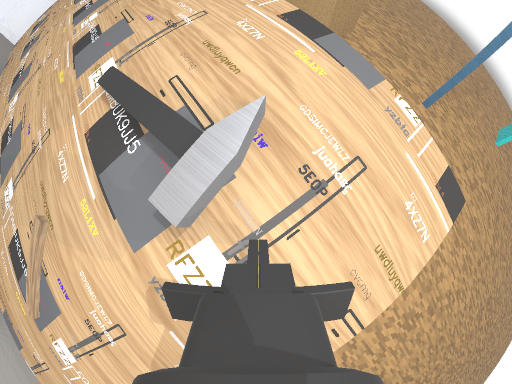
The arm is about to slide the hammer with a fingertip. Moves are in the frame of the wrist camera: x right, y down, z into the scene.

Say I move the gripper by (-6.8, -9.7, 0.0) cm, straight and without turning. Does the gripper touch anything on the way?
Yes
